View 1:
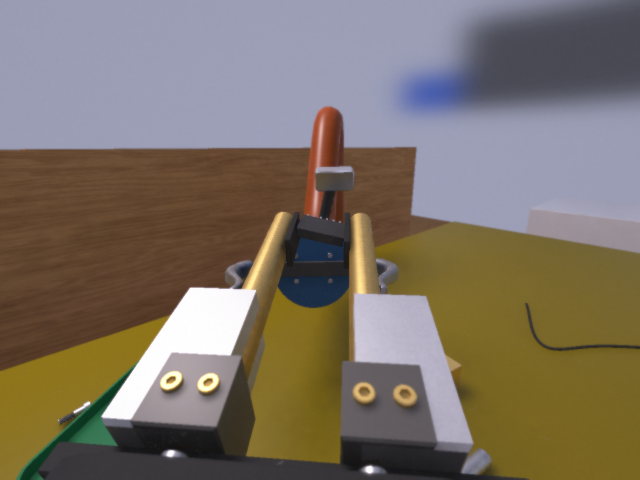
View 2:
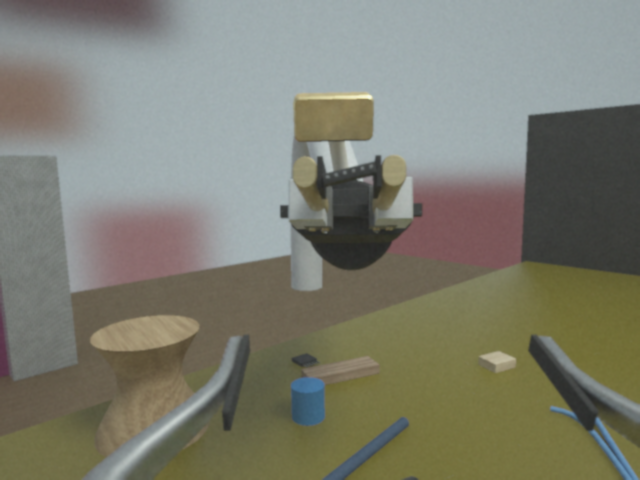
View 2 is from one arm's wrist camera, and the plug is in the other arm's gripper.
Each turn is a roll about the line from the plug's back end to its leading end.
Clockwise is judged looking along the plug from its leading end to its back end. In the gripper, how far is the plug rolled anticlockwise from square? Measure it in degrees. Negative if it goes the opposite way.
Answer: 13
